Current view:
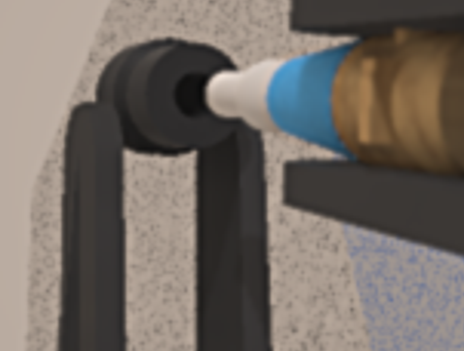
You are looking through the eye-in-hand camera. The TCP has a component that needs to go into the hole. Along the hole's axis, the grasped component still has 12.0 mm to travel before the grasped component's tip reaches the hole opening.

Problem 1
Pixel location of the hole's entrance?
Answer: [196, 95]
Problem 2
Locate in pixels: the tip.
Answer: [226, 94]
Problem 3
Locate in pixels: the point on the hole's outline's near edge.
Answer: [173, 97]
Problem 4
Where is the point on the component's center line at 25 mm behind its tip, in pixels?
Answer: [313, 98]
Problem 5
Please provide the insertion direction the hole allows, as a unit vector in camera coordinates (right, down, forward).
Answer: [-0.43, -0.03, 0.90]
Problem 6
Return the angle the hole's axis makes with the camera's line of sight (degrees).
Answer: 20°
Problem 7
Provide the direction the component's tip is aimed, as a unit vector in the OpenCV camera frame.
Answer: [-0.46, -0.07, 0.88]
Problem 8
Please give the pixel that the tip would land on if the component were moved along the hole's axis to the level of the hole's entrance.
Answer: [196, 96]
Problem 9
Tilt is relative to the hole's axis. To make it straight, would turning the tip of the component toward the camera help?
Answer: No
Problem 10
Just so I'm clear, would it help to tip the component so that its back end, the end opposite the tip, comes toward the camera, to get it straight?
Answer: Yes
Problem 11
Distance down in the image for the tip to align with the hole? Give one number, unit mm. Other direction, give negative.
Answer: 0
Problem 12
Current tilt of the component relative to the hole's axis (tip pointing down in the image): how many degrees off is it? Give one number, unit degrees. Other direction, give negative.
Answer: -3
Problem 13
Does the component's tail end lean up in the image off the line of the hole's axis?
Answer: No
